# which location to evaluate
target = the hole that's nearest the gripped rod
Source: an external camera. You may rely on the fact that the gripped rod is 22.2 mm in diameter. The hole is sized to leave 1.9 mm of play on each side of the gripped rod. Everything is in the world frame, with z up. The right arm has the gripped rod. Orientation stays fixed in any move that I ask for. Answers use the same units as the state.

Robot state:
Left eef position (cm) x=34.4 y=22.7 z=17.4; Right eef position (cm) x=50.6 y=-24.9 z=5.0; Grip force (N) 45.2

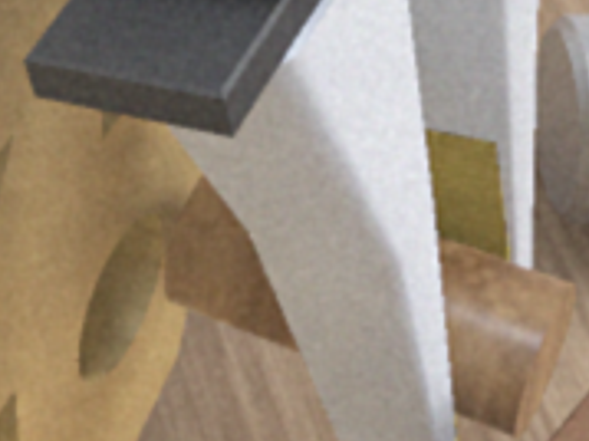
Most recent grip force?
45.2 N
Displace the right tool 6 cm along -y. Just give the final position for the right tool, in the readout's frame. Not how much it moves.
x=50.6 y=-30.9 z=5.0
